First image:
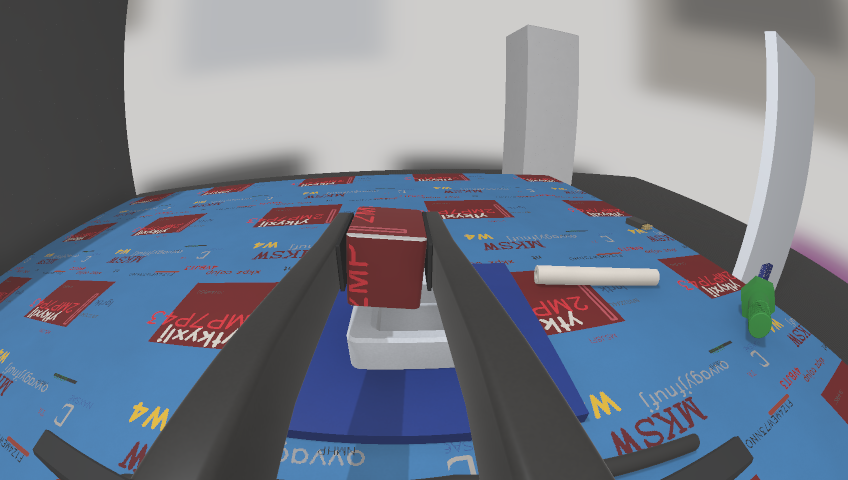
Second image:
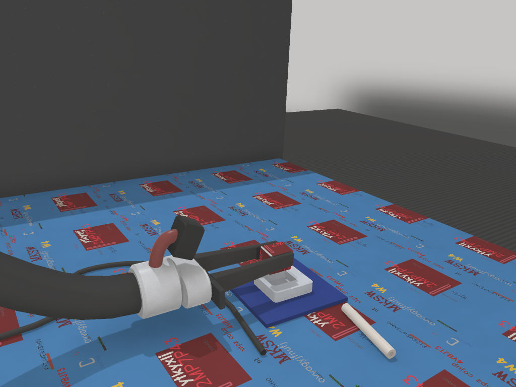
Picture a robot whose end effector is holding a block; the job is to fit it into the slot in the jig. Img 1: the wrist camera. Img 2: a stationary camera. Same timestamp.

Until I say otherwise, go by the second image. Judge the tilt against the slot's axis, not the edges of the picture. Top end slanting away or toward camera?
toward
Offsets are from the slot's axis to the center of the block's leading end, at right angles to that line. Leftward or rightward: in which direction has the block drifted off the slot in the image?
Leftward
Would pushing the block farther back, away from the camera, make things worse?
Yes
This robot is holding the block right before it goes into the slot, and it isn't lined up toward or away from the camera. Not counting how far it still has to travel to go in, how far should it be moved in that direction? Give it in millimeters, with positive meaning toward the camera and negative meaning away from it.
+7.7 mm
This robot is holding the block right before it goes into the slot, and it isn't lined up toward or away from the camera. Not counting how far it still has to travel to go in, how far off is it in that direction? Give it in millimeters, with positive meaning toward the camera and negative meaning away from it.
-7.7 mm
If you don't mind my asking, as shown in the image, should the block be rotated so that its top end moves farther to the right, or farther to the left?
Its top end should move 3° farther to the left.
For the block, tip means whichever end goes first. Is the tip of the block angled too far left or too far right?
Too far left
